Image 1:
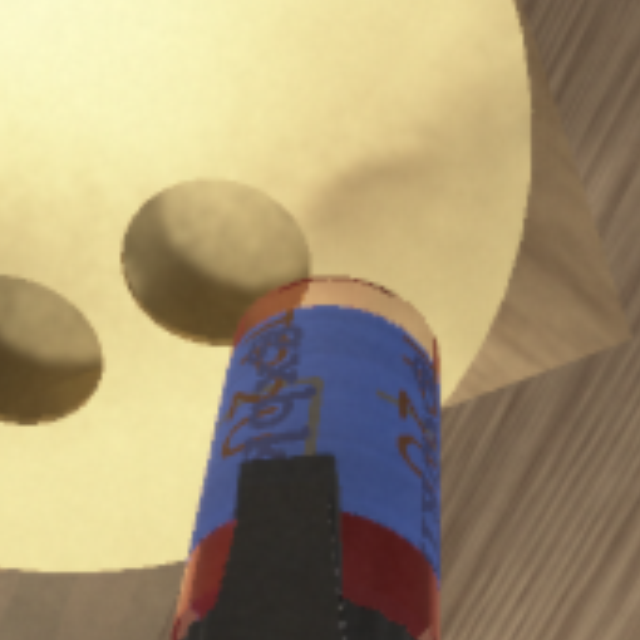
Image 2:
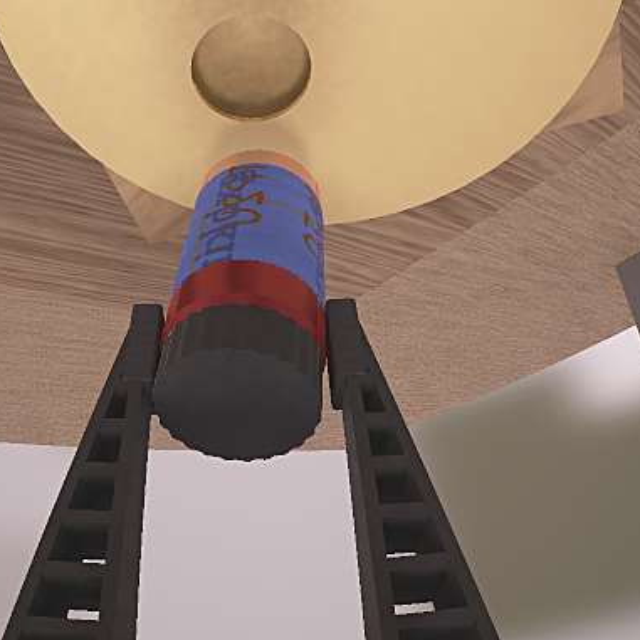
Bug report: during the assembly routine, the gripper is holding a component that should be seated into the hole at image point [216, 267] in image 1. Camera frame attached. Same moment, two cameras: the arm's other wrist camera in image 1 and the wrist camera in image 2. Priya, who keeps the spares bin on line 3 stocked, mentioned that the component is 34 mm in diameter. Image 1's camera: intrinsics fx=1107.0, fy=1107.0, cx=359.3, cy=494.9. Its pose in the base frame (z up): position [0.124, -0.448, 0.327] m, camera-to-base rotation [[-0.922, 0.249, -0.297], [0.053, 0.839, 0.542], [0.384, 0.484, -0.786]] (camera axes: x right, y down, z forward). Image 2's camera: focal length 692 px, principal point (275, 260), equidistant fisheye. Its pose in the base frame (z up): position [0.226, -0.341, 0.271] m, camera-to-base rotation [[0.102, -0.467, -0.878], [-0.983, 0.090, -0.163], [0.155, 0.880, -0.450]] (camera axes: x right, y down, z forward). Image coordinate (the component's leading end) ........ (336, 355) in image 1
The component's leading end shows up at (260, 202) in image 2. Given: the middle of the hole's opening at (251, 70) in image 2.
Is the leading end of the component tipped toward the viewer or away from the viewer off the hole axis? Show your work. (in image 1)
If it were straight, the component would be seen about 34° from end-on
It's seen about 39° from end-on
Its rear end leans 39 - 34 = 5° away from the viewer, so its leading end points toward the viewer
Final answer: Toward
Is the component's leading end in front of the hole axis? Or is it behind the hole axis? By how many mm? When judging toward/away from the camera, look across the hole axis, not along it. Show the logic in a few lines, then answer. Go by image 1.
Image 1: leading end at (336, 355), hole at (216, 267)
Image 2: leading end at (260, 202), hole at (251, 70)
Let g be the gap along the axis, d the offset away from image 1's camera, and s the offset to the right in image 1
s ≈ 21.7 mm
In image 1 it looks 11.2 mm out along the axis: 0.5 g + 0.86 d - 0.09 s = 11.2
In image 2 it looks 1.9 mm across the axis (right is positive): -0.99 d - 0.17 s = 1.9
Solving: g = 36.0 mm, d = -5.6 mm
Final answer: In front, 5.6 mm
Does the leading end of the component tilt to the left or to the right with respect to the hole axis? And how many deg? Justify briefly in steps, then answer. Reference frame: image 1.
Leading end at (336, 355)
20 mm back along its center line: (327, 438)
If it were straight, that would be at (339, 430)
The difference has a component of 10.4 px to the left
At about 6.6 px/mm, that's 10.4 / 6.6 = 1.6 mm
Its rear end leans asin(1.6 / 20) = 5° that way, so its leading end points to the right
Final answer: Right, 5°
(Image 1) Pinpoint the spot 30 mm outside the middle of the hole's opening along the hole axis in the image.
(206, 355)
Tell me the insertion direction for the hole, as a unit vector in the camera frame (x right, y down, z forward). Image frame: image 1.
[-0.04, -0.66, 0.75]
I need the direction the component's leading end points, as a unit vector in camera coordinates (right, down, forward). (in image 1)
[0.05, -0.72, 0.69]
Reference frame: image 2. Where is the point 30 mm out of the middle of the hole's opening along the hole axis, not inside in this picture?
(251, 119)
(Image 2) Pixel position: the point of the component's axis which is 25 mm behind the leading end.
(253, 255)
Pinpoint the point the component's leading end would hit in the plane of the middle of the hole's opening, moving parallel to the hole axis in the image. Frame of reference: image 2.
(258, 133)
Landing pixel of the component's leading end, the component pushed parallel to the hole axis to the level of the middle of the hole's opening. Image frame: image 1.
(332, 247)
